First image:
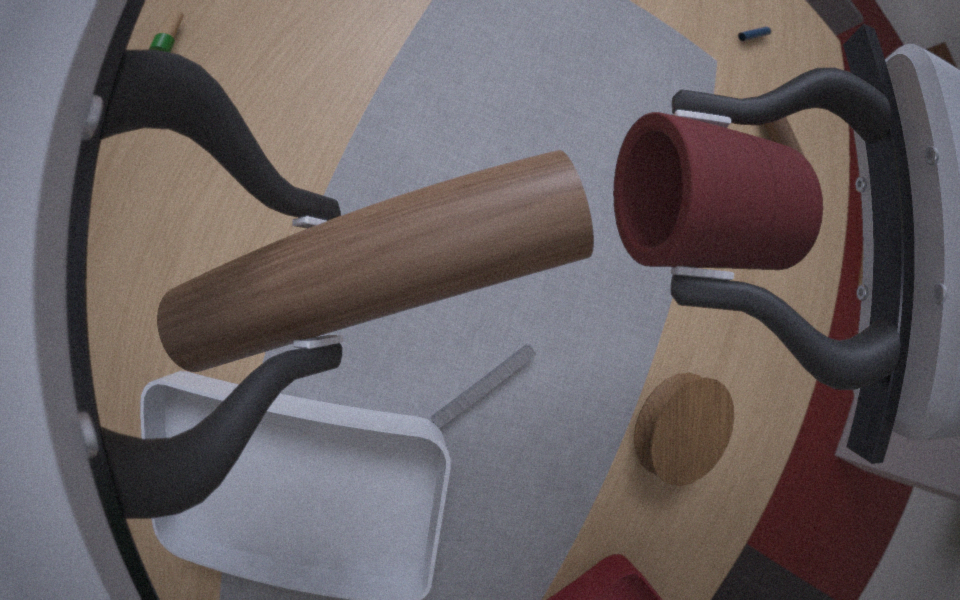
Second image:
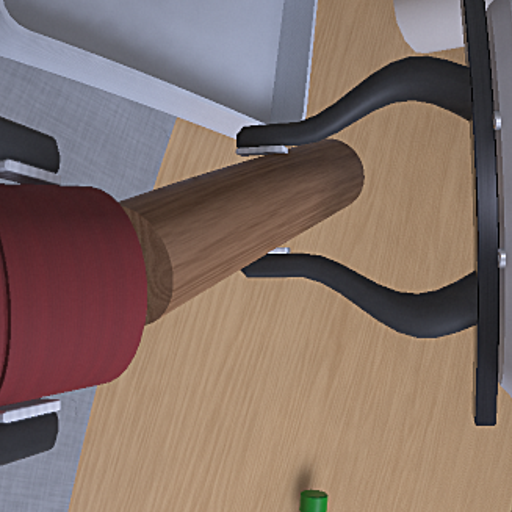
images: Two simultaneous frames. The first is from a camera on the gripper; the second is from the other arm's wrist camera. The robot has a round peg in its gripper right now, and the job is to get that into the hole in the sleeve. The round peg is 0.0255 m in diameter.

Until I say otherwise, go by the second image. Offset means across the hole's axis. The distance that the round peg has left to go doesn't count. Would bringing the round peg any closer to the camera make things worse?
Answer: No
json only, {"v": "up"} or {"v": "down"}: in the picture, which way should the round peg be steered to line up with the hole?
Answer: {"v": "down"}
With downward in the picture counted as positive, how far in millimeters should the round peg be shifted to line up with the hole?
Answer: +3.0 mm
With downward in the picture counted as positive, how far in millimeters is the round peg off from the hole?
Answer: -3.0 mm
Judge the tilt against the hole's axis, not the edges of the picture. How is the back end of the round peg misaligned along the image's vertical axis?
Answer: Tilted up
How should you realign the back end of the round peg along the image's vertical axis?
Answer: Tilt it down
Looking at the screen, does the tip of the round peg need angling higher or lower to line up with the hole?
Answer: Higher
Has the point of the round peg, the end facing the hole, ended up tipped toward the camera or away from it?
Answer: Toward the camera
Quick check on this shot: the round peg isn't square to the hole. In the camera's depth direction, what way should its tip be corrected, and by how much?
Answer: Away from the camera, 9°
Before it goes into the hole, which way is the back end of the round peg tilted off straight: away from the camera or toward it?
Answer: The back end is tilted 9° away from the camera.
